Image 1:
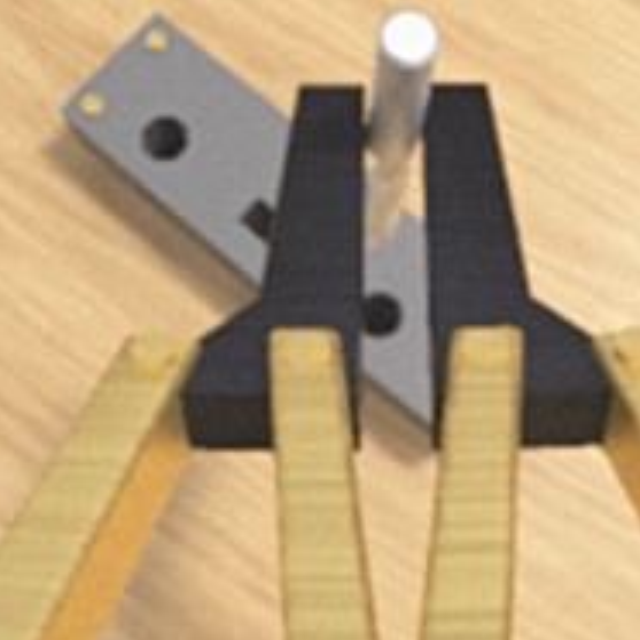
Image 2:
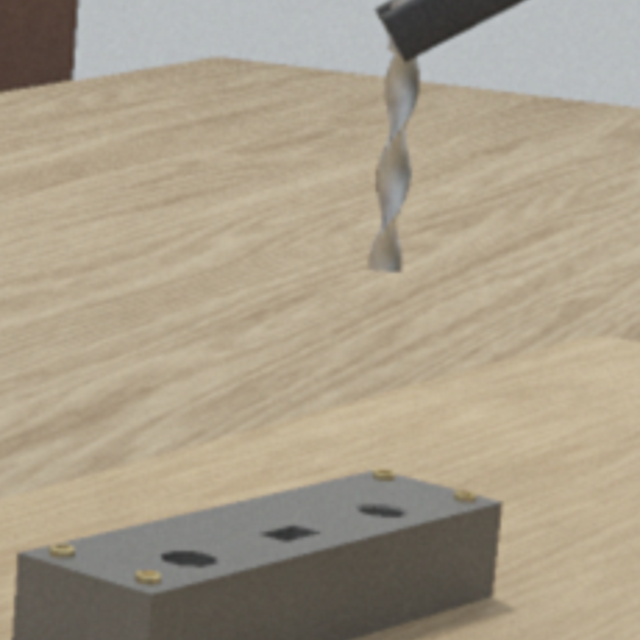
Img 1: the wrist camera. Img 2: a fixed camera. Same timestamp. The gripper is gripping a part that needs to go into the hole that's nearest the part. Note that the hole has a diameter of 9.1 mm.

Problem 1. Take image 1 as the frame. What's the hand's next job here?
Swing the part's upper end 4 deg to the left, pivoting on its leading end. Move the part 4 mm toward the bottom of the picture. Then slide it straight in.
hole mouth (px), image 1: [378, 314]
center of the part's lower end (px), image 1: [376, 228]
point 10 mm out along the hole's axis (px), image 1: [377, 303]
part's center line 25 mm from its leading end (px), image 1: [384, 180]
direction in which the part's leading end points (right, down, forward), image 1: [-0.06, 0.42, 0.90]
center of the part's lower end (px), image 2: [384, 270]
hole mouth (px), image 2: [382, 510]
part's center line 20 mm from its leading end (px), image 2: [394, 165]
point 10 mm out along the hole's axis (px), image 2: [387, 460]
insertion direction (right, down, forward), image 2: [-0.09, 0.97, 0.23]
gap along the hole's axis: 47 mm
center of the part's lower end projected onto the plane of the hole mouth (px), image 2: [361, 508]
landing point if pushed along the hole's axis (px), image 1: [379, 295]
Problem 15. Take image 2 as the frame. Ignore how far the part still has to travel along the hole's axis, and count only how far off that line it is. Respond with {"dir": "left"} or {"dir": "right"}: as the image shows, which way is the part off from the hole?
{"dir": "left"}
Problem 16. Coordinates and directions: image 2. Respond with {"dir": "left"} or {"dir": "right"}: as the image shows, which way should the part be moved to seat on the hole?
{"dir": "right"}
